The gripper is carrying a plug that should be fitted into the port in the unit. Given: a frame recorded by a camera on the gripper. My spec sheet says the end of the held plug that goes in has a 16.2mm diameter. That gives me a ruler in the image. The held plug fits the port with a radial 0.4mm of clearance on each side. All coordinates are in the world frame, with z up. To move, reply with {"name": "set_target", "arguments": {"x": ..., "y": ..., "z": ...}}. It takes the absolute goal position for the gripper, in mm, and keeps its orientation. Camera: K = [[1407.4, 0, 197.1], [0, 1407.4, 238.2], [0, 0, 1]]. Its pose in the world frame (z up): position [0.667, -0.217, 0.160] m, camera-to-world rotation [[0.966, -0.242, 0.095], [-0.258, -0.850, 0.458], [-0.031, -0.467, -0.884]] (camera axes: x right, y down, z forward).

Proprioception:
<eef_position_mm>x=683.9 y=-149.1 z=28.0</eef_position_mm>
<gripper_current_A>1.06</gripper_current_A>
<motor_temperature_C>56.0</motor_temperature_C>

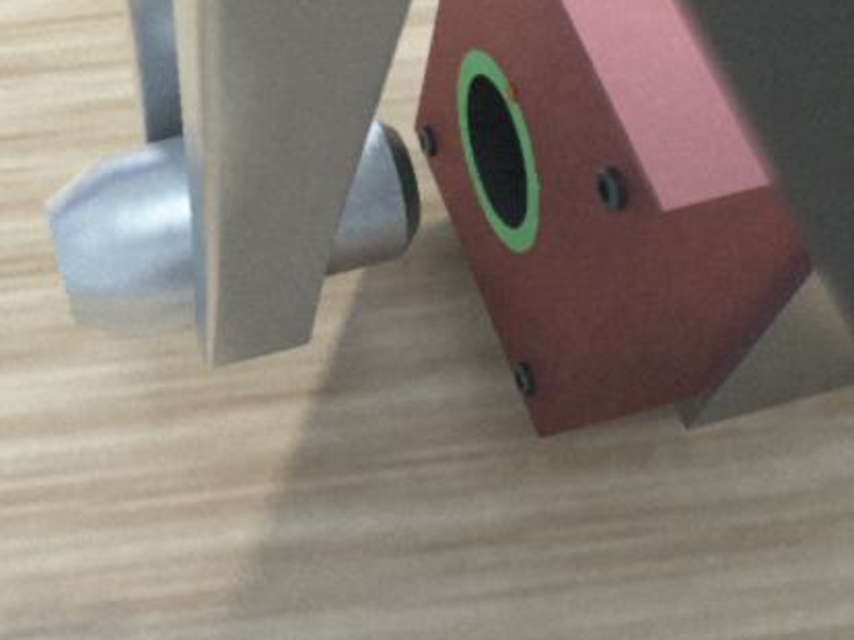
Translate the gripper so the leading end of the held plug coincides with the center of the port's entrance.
{"name": "set_target", "arguments": {"x": 694.3, "y": -149.1, "z": 28.8}}
